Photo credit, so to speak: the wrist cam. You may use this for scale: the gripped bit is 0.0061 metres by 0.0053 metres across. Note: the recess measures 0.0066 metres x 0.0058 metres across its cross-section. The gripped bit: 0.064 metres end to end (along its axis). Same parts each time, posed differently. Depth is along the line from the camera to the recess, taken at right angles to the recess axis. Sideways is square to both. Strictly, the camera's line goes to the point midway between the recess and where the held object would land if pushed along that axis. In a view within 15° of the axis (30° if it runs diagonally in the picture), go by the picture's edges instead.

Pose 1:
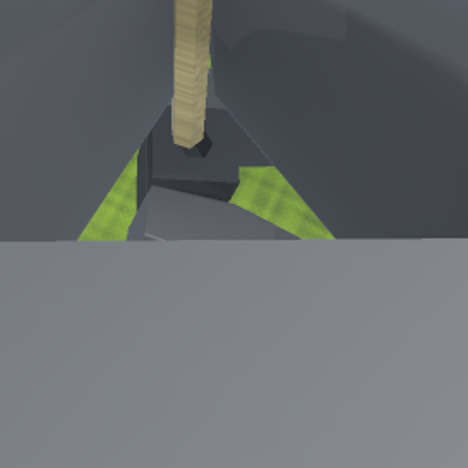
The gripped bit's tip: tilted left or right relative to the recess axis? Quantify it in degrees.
Right, 8 degrees

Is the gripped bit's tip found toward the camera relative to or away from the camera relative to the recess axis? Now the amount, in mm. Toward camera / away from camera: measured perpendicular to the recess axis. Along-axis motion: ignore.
Away, 0.7 mm

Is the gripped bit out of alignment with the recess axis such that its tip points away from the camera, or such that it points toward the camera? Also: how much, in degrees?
Away, 4 degrees

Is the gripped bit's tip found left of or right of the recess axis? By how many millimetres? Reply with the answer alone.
Left, 1.9 mm
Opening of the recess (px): [195, 142]

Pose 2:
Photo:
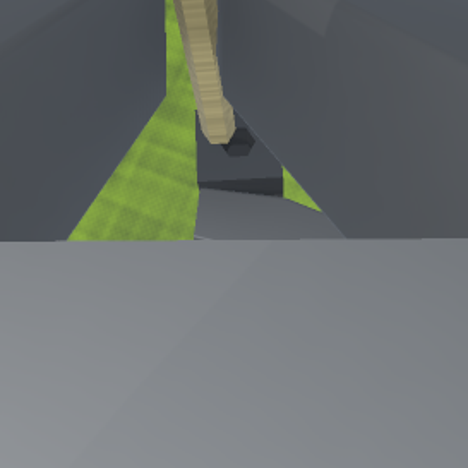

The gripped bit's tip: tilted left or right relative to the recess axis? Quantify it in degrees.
0 degrees

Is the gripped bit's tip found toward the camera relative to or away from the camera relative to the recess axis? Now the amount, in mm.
Away, 0.4 mm

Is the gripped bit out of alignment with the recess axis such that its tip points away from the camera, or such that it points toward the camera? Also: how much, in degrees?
0 degrees

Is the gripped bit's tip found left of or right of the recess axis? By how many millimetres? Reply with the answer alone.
Left, 3.1 mm
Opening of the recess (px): [237, 142]
